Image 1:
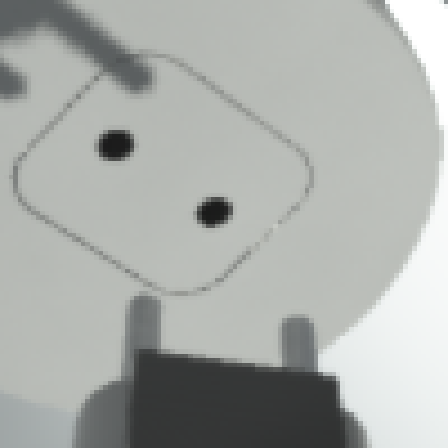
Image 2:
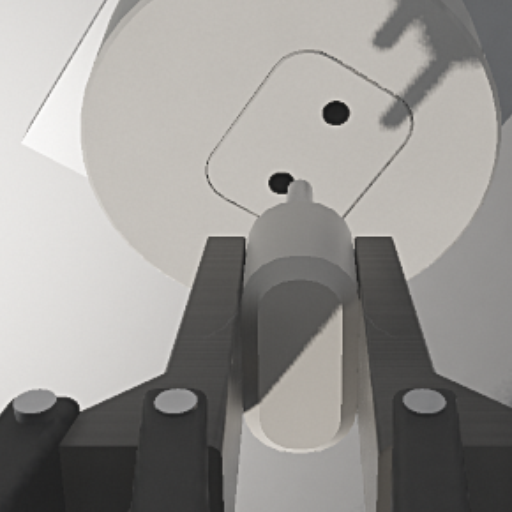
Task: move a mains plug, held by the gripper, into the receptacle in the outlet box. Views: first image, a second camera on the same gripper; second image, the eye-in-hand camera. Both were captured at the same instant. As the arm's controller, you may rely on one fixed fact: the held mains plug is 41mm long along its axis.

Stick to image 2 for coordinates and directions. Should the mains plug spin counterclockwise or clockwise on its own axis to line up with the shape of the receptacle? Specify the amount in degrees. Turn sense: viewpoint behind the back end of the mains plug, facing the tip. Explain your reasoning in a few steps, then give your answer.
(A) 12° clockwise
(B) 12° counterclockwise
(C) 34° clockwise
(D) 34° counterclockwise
Across its tip, its midline runs from (288,239) to (311,239)
Matched to the receptacle, that would run from (290,233) to (309,245)
So it's rolled about 34° counterclockwise
=> C

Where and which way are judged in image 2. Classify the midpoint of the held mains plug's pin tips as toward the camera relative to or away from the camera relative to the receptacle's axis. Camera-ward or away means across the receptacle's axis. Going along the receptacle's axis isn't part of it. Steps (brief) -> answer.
Image 2: tip at (300,239), receptacle at (308,149)
Image 1: tip at (221,315), receptacle at (166,179)
Let g be the gap along the axis, d the offset away from image 2's camera, and s the offset to the right in image 2
s ≈ -1.9 mm
In image 2 it looks 15.9 mm out along the axis: 0.51 g + 0.86 d + 0.01 s = 15.9
In image 1 it looks 2.8 mm across the axis (right is positive): 0.95 d + 0.32 s = 2.8
Solving: g = 25.2 mm, d = 3.6 mm
=> away

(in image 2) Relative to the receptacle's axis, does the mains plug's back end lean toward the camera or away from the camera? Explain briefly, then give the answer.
If it were straight, the mains plug would be seen about 36° from end-on
It's seen about 26° from end-on
Its back end leans 36 - 26 = 10° toward the camera, so its tip points away from the camera
=> toward
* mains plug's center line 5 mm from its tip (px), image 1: (221,344)
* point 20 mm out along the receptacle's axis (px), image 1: (188,275)
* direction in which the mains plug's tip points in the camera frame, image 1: [-0.01, -0.39, 0.92]
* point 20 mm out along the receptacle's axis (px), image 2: (310,206)
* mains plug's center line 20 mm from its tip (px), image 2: (300,294)
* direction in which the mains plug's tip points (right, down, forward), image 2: [0.00, -0.38, 0.93]
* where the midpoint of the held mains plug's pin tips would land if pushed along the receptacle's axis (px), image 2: (299,164)
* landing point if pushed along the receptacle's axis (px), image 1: (189,191)
